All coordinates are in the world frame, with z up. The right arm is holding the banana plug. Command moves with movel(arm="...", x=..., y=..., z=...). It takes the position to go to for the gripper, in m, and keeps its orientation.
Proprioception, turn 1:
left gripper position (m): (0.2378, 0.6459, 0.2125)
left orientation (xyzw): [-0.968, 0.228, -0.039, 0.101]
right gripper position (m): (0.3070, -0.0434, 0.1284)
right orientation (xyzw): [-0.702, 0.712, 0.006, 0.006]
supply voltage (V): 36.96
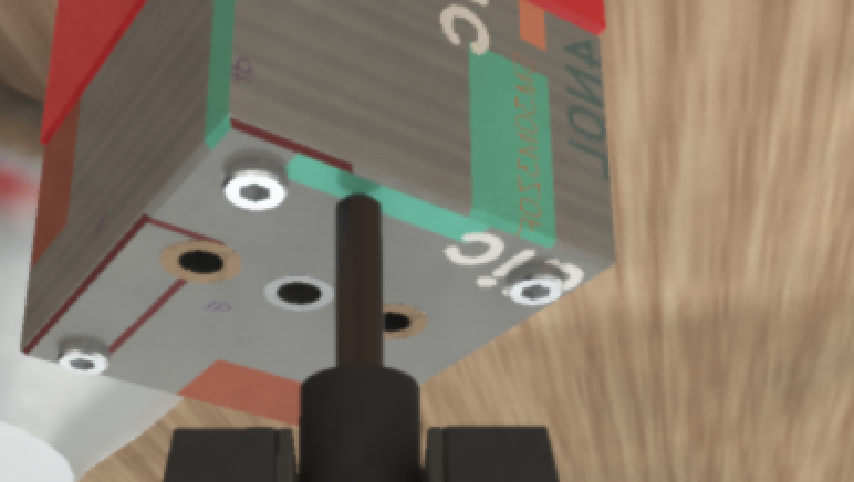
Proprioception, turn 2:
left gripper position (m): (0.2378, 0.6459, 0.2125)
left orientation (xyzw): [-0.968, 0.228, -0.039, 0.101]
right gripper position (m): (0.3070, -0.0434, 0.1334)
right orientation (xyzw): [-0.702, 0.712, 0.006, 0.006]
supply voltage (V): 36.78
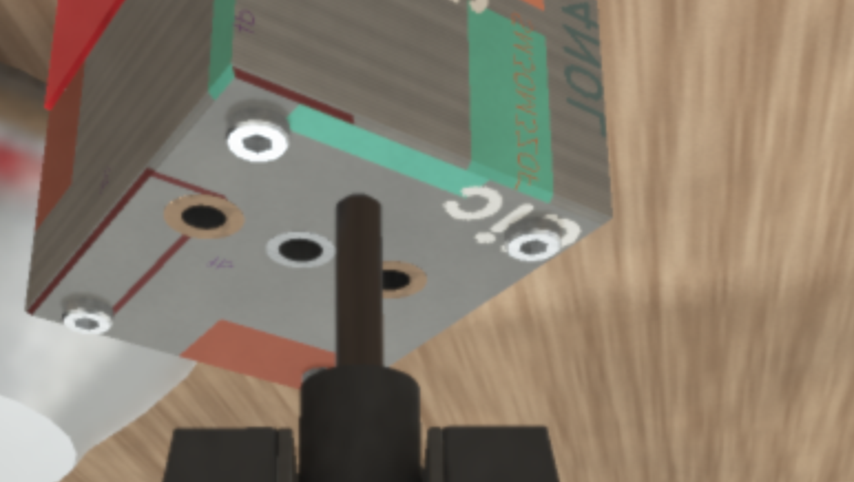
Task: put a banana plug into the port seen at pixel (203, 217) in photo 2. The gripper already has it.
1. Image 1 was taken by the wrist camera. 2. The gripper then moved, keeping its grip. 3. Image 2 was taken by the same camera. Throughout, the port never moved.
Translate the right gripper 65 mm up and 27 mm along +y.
movel(arm="right", x=0.3070, y=-0.0164, z=0.1984)
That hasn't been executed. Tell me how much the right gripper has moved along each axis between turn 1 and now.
(0.0000, 0.0000, 0.0050)
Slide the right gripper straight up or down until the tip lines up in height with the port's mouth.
movel(arm="right", x=0.3070, y=-0.0434, z=0.1272)
